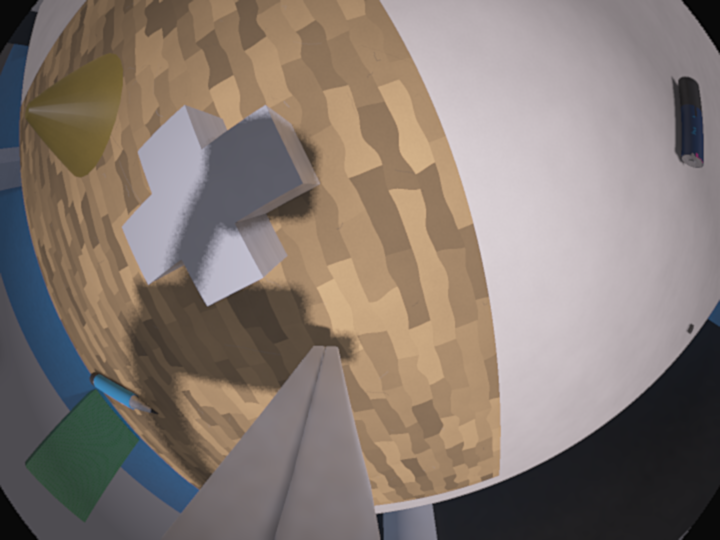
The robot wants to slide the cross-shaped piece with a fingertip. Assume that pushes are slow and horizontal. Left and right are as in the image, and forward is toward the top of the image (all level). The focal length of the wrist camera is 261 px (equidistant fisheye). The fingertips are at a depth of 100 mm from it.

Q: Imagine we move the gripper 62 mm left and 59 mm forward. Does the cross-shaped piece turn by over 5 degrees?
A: Yes.
